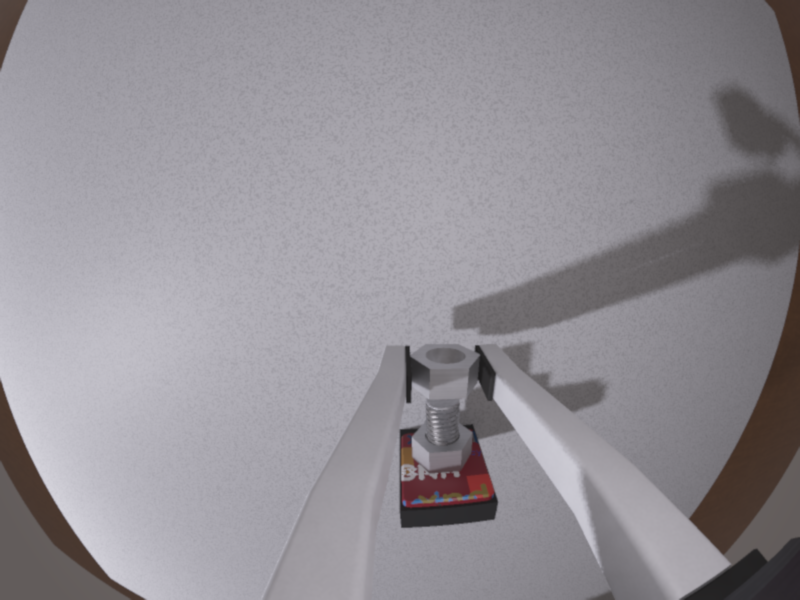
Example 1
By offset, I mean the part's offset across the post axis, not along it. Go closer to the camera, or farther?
Farther.
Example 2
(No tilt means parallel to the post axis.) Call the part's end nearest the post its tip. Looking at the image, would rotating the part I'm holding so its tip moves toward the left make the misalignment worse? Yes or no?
Yes
